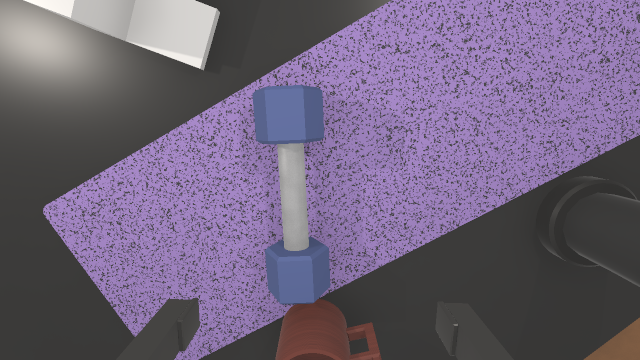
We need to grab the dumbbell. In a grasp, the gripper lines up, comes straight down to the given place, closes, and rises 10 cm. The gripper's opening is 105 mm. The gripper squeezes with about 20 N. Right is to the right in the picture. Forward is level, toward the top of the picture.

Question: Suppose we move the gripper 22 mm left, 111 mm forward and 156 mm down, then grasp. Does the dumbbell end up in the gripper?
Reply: No

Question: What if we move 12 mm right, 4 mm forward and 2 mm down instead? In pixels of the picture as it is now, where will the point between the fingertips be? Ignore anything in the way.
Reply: (344, 303)

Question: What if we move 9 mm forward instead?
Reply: (317, 295)

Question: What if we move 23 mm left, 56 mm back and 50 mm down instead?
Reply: (282, 345)

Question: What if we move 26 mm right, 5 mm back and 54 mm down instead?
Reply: (361, 268)

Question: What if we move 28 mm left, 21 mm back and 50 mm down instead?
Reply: (273, 295)
